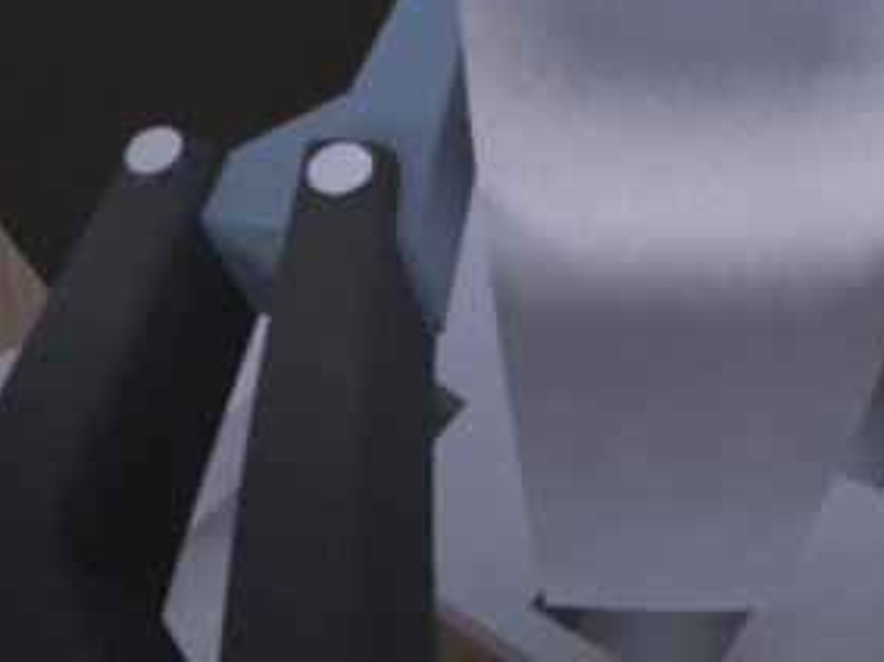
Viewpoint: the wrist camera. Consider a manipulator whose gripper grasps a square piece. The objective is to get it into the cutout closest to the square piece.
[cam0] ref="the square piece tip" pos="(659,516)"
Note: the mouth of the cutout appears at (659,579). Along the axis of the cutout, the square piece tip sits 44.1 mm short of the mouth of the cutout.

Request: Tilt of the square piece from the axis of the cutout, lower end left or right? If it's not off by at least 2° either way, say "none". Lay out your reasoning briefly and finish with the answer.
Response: Lower end at (659,516)
50 mm back along its center line: (676,368)
If it were straight, that would be at (654,394)
The difference has a component of 21.7 px right
At about 7.92 px/mm, that's 21.7 / 7.92 = 2.7 mm
Its back end leans asin(2.7 / 50) = 3° that way, so its lower end points left
=> left
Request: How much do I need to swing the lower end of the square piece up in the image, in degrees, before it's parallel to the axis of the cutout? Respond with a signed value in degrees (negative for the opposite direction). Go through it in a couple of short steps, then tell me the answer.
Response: Lower end at (659,516)
50 mm back along its center line: (676,368)
If it were straight, that would be at (654,394)
The difference has a component of 27.0 px up in the image
At about 6.72 px/mm, that's 27.0 / 6.72 = 4.0 mm
Its back end leans asin(4.0 / 50) = 5° that way, so its lower end points down in the image
=> 5
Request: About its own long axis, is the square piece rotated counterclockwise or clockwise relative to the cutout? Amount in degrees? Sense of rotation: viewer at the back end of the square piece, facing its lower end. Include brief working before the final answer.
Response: Across its lower end, its midline runs from (553,511) to (764,516)
Matched to the cutout, that would run from (571,467) to (752,562)
So it's rolled about 30° counterclockwise
=> counterclockwise, 30°
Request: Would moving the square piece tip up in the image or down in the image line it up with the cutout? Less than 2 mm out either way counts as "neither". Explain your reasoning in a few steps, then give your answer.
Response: Lower end at (659,516), cutout at (659,579)
Gap along the axis ≈ 44.1 mm
Pushed straight in, it lands at (661,577)
Its miss has a component of 2.3 px up in the image
Scale that way ≈ 4.2 px/mm
Offset = 2.3 / 4.2 = 0.5 mm
=> neither
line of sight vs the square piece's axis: 23°
